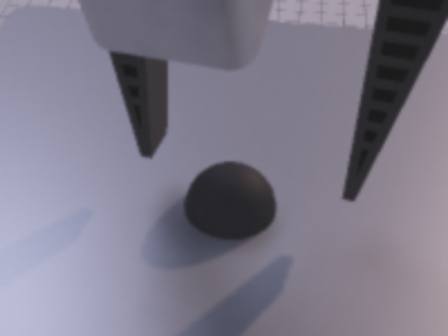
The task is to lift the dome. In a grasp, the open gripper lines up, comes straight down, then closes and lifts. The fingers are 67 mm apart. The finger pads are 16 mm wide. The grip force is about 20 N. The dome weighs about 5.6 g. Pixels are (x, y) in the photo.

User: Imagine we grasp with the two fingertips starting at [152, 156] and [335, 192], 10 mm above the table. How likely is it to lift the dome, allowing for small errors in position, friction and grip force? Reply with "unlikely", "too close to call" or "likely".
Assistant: too close to call
